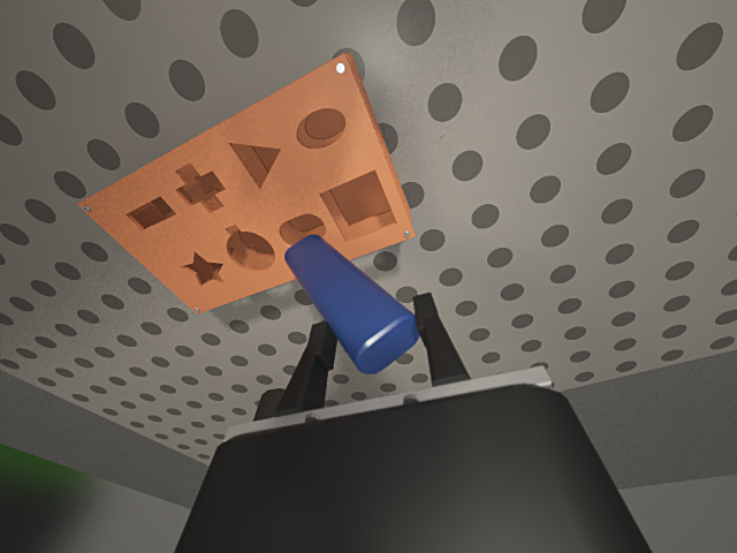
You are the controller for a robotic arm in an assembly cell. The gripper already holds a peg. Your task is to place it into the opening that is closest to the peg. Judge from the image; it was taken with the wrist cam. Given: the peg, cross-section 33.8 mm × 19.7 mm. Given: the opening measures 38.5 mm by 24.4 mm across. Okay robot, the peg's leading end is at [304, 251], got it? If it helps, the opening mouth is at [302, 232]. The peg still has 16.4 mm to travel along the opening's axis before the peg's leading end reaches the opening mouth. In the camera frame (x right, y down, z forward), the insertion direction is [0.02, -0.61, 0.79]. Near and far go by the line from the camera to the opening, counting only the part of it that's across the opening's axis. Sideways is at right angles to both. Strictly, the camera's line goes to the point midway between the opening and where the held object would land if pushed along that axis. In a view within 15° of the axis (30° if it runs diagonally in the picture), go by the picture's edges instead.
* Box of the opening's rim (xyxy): [279, 214, 324, 247]
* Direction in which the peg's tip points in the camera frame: [-0.46, -0.39, 0.80]
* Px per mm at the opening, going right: 1.3
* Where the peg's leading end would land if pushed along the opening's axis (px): [308, 240]
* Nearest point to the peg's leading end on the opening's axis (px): [297, 242]
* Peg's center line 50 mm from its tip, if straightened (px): [288, 293]
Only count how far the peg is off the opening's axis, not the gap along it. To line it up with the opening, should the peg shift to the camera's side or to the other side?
the camera's side
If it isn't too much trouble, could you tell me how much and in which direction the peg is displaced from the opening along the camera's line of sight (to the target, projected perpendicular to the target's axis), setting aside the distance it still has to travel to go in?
4.8 mm away from the camera
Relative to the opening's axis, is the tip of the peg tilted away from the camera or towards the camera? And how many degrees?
Away, 23 degrees
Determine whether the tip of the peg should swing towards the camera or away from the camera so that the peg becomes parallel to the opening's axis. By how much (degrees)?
Towards, 23 degrees
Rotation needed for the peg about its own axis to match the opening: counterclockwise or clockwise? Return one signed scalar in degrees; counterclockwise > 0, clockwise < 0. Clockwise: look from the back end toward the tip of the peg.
2
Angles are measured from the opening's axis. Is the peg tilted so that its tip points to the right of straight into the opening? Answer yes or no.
no
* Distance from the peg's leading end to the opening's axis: 8.7 mm
